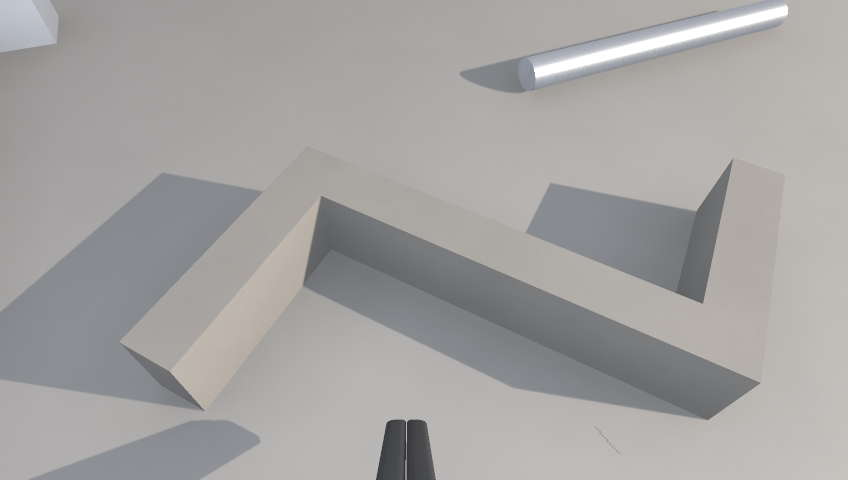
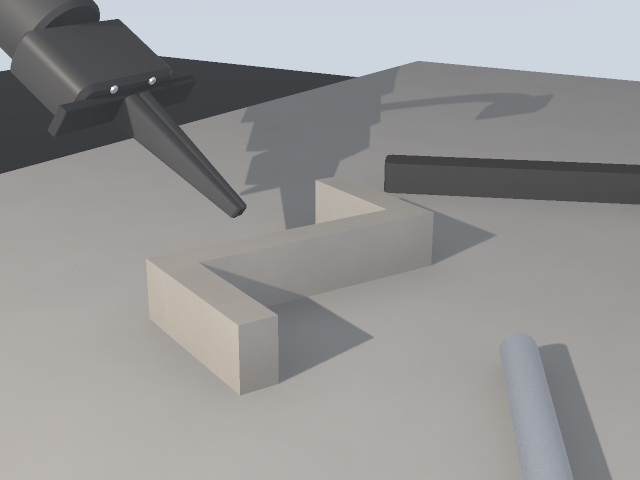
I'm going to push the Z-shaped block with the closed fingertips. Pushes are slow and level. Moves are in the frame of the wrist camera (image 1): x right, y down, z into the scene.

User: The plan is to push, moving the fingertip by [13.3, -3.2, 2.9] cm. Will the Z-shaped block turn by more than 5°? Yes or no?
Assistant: Yes

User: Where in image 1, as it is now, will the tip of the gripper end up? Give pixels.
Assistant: [825, 297]

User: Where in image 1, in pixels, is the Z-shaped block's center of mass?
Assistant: [493, 273]

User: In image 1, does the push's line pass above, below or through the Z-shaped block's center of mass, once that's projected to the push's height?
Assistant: Below it

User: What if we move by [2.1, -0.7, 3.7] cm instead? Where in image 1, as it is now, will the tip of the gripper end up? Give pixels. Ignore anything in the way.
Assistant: [474, 368]

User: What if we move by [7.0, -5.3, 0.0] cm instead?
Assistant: [672, 227]

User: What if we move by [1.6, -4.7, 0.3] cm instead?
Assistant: [465, 250]

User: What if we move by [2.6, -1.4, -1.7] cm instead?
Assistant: [518, 396]

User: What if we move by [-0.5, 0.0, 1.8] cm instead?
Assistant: [390, 407]
